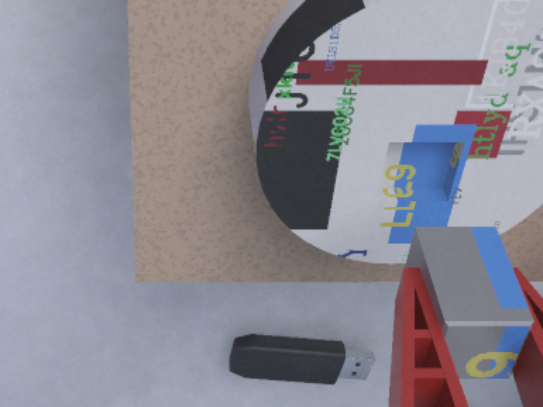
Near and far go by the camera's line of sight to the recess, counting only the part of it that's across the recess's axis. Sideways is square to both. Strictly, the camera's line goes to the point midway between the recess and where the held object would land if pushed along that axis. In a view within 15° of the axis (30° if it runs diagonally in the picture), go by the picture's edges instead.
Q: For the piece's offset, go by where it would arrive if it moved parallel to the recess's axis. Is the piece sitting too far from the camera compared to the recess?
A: No
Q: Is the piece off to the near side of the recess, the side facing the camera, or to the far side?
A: near
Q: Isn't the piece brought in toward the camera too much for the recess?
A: Yes
